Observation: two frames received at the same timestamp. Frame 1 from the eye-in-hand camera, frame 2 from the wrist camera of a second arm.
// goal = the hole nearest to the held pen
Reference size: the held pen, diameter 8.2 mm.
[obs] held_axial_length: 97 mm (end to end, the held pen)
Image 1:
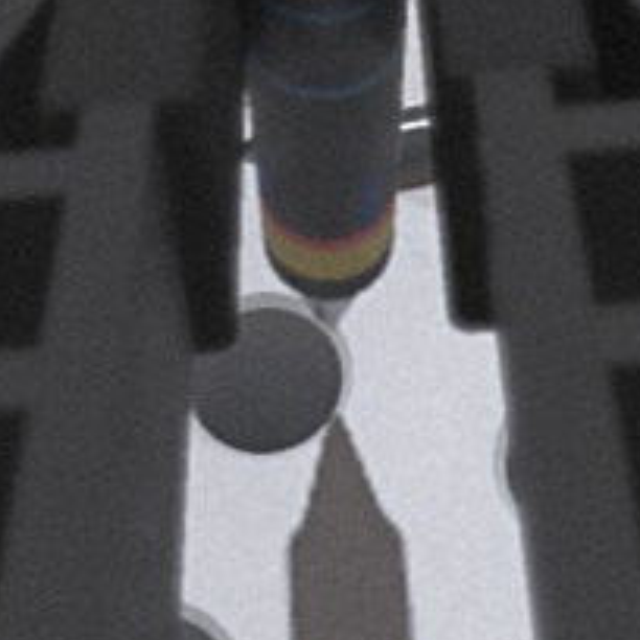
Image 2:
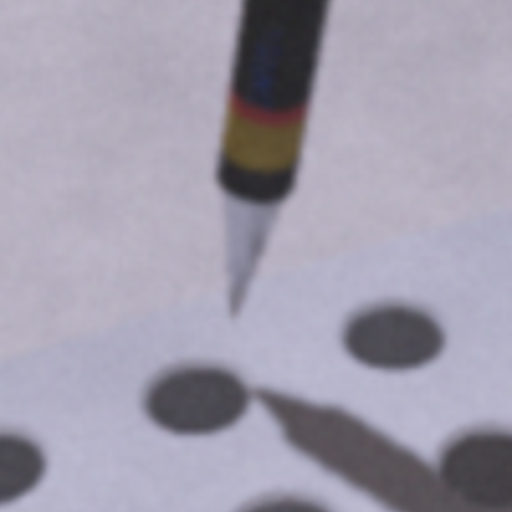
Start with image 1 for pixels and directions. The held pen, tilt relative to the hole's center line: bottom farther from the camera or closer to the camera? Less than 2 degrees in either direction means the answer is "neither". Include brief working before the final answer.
If it were straight, the held pen would be seen about 26° from end-on
It's seen about 16° from end-on
Its upper end leans 26 - 16 = 10° closer to the camera, so its bottom points farther from the camera
Answer: farther
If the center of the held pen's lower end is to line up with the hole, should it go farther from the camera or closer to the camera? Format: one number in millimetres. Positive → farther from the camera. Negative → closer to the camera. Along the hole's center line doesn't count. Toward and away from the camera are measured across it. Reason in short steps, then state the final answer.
Image 1: bottom at (330,325), hole at (263,374)
Image 2: bottom at (233,317), hole at (197,395)
Let g be the gap along the axis, d the offset away from image 1's camera, and s the offset to the right in image 1
s ≈ 5.4 mm
In image 1 it looks 2.0 mm out along the axis: 0.43 g + 0.9 d - 0.03 s = 2.0
In image 2 it looks 8.1 mm out along the axis: 0.76 g + 0.44 d + 0.48 s = 8.1
Solving: g = 8.1 mm, d = -1.5 mm
Answer: +1.5
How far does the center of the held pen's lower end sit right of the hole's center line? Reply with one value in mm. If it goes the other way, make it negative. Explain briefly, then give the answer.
Bottom at (330,325), hole at (263,374)
Gap along the axis ≈ 8.0 mm
Pushed straight in, it lands at (340,374)
Its miss has a component of 74.7 px right
Scale that way ≈ 13.78 px/mm
Offset = 74.7 / 13.78 = 5.4 mm
Answer: +5.4
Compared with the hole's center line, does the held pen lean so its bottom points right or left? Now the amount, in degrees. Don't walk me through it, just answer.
2 degrees left
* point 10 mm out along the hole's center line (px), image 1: (247,312)
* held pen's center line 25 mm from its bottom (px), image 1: (327,207)
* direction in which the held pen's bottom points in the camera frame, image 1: [0.06, 0.48, 0.87]
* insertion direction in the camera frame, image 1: [0.14, 0.62, 0.77]
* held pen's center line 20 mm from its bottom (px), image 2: (256,174)
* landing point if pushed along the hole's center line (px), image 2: (237,373)
